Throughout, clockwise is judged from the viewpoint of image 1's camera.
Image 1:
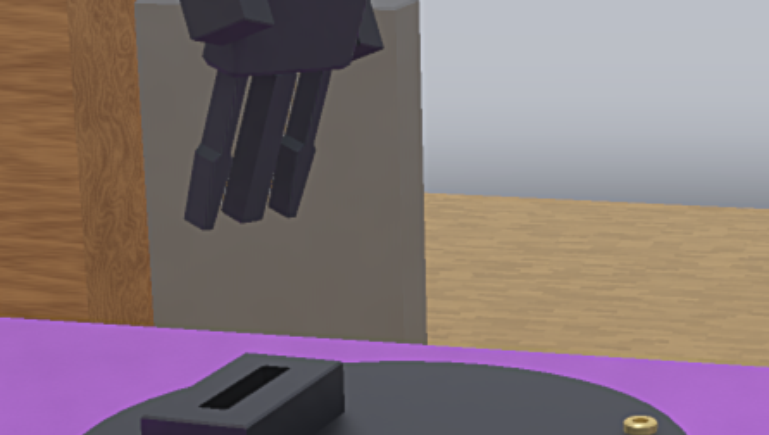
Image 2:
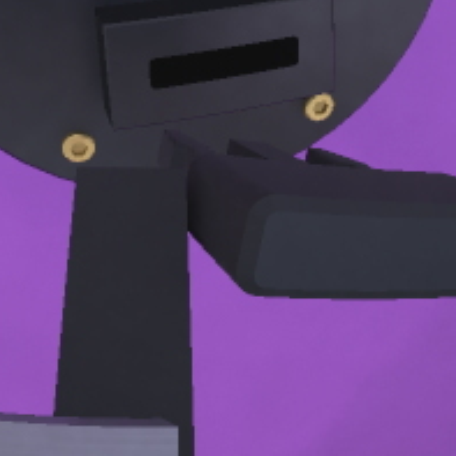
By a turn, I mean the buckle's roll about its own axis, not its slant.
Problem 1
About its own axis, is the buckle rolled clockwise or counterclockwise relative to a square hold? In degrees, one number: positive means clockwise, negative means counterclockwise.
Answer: 12
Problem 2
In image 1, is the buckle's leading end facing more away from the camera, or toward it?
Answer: away
